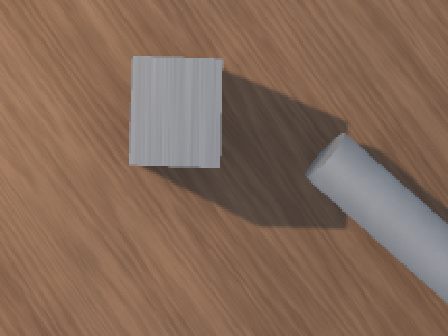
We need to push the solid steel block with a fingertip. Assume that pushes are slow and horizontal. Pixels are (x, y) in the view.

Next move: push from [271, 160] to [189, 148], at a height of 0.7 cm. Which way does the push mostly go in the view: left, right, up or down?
left

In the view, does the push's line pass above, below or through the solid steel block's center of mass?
Below it

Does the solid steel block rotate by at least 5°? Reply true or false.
true
